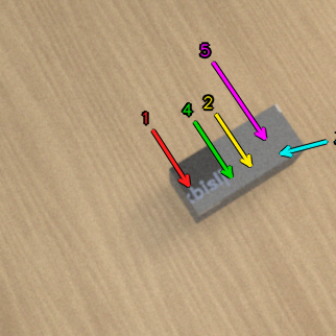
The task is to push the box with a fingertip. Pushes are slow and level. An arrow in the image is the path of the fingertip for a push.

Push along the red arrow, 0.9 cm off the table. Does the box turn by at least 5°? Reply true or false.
true
